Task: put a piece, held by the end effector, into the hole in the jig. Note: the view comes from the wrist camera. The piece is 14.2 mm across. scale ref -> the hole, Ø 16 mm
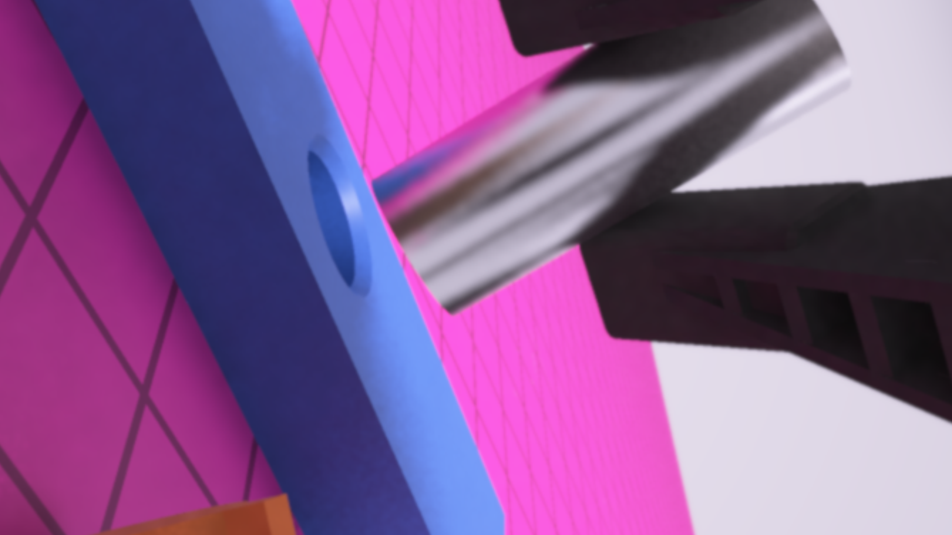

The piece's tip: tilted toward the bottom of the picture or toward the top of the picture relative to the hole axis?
down
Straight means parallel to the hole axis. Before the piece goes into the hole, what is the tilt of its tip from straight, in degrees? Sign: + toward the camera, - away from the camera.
+5°
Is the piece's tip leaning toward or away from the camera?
It's leaning toward the camera.
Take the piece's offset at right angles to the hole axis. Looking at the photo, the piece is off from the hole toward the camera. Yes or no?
Yes
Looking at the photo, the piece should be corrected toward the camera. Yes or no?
No
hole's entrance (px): (341, 215)
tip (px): (413, 247)
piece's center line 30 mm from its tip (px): (720, 65)
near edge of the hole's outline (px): (322, 219)
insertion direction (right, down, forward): [-0.91, 0.28, 0.32]
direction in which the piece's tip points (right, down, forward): [-0.83, 0.52, 0.21]
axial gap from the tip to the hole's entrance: 12.0 mm
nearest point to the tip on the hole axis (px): (444, 184)
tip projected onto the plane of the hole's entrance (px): (289, 282)
